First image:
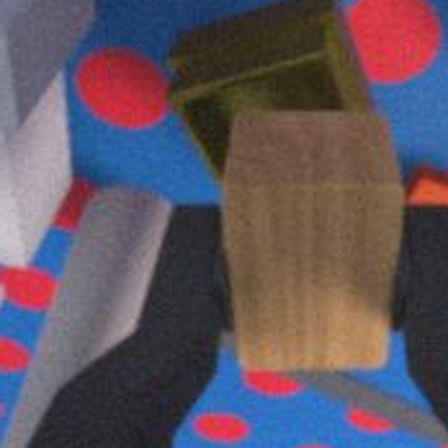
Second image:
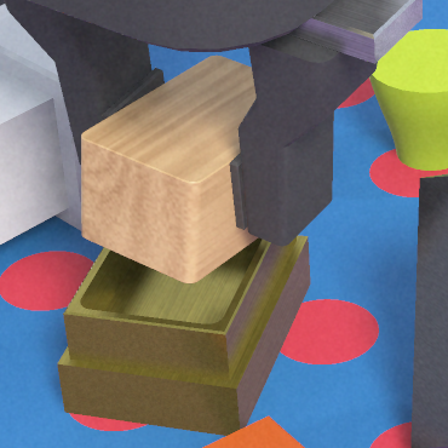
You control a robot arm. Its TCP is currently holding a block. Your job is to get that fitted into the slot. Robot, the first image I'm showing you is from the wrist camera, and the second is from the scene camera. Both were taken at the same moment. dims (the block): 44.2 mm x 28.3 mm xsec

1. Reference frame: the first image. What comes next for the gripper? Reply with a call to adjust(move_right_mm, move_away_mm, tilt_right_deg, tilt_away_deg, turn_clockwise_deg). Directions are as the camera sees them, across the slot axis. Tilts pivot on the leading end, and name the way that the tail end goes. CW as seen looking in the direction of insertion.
adjust(-5.7, 0.9, -4, 5, -19)
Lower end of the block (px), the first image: [310, 205]
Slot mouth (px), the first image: [287, 170]
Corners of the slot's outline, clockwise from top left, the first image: [177, 102], [318, 64], [381, 228], [263, 252]
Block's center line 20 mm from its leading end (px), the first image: [312, 278]
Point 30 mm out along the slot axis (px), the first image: [272, 280]
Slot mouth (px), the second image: [182, 251]
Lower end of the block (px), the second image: [201, 214]
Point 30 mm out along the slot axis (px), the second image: [169, 125]
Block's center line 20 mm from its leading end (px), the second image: [204, 126]
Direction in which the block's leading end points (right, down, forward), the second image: [-0.02, 0.81, 0.59]
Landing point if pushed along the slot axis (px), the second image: [205, 258]
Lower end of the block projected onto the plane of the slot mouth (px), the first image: [313, 170]
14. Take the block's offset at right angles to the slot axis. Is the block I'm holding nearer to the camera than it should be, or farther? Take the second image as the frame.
It's nearer than it should be.
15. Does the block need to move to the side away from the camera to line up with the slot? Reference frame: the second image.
Yes
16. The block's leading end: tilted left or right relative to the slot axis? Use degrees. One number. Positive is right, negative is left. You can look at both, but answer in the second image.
-6
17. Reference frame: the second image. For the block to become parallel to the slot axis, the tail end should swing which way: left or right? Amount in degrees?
Left, 6°
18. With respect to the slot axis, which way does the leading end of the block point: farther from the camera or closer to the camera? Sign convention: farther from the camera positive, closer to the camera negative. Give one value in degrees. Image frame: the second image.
-1
